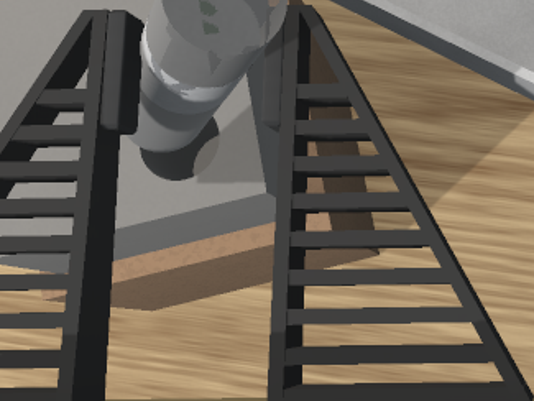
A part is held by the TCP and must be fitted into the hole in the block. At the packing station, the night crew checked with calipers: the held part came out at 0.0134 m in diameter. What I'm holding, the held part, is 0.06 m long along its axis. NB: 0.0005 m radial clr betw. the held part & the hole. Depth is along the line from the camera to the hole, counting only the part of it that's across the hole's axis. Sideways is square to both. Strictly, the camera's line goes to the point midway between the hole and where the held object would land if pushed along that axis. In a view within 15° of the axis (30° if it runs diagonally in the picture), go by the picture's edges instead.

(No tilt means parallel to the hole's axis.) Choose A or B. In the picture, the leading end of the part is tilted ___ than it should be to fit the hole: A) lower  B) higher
A
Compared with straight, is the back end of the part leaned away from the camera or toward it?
Toward the camera
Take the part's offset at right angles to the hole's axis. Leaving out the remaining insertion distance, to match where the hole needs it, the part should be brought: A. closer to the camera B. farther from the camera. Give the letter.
B
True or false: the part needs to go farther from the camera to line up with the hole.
True
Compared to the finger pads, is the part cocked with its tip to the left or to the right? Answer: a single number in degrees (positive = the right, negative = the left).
-28
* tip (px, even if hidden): (161, 112)
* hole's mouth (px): (179, 140)
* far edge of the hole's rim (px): (146, 122)
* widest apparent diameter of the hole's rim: 83 px
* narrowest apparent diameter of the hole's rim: 75 px
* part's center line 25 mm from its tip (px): (182, 74)
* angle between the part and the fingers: 92°
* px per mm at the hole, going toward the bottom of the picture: 5.8
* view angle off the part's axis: 14°
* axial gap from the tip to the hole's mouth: 17.5 mm
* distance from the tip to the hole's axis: 3.6 mm
